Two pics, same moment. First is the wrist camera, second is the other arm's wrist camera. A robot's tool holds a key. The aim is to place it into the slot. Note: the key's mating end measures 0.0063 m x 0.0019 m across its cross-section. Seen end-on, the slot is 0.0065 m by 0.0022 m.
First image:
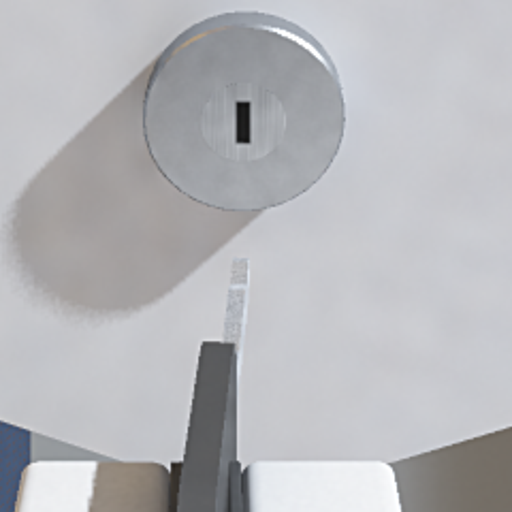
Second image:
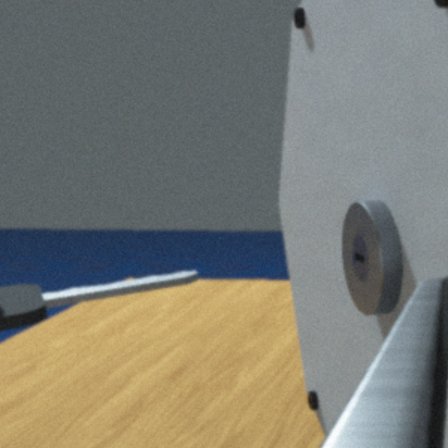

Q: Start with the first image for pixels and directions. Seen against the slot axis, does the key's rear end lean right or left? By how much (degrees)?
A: left, 3 degrees
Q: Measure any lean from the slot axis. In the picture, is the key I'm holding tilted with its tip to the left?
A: No
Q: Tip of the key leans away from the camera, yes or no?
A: No
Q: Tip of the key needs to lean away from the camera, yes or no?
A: Yes
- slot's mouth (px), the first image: [243, 122]
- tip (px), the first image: [241, 264]
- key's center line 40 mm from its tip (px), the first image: [215, 489]
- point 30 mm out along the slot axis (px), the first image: [243, 219]
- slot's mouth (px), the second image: [360, 258]
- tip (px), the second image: [196, 275]
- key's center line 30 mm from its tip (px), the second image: [53, 299]
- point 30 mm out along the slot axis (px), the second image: [240, 270]
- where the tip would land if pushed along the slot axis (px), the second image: [361, 259]
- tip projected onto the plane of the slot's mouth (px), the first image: [242, 127]
